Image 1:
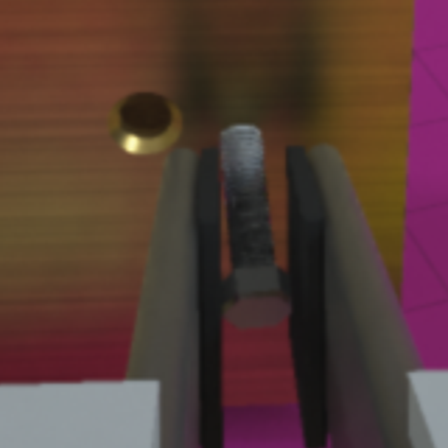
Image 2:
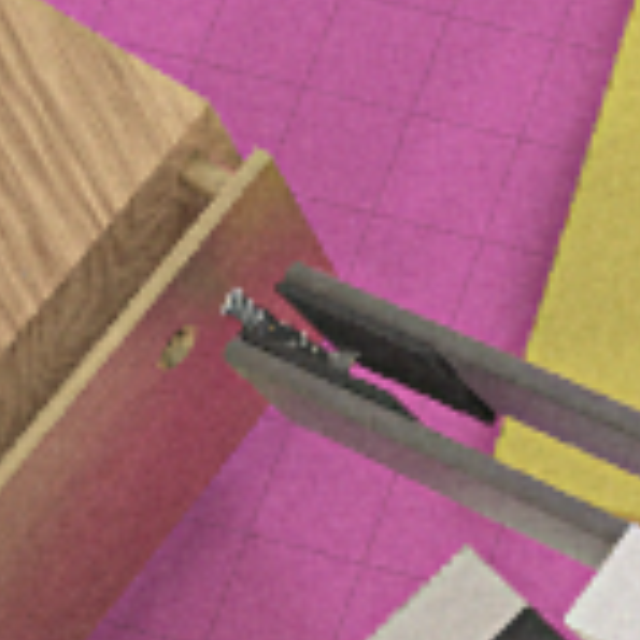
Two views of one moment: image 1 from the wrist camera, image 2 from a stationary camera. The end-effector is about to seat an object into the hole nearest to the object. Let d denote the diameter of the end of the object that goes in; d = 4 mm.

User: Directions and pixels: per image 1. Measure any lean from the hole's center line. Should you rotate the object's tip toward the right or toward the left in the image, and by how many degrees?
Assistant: Toward the right, 5°
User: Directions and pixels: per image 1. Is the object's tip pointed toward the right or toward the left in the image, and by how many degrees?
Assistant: Toward the left, 5°
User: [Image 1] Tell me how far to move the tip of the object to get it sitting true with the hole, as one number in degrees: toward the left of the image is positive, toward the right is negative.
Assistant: -5°
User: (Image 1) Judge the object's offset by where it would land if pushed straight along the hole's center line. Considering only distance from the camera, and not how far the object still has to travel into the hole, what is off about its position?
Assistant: It is too far from the camera
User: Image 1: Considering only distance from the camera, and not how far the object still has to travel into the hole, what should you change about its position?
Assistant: Move it closer to the camera
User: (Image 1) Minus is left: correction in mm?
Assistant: -9 mm
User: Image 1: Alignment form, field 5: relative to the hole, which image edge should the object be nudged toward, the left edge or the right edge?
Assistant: Left edge
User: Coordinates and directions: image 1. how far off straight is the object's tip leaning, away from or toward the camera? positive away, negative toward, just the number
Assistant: -22°
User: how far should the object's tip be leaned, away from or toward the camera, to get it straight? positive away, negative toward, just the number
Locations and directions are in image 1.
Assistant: +22°
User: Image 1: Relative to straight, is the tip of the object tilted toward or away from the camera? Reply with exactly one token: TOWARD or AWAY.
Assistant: TOWARD
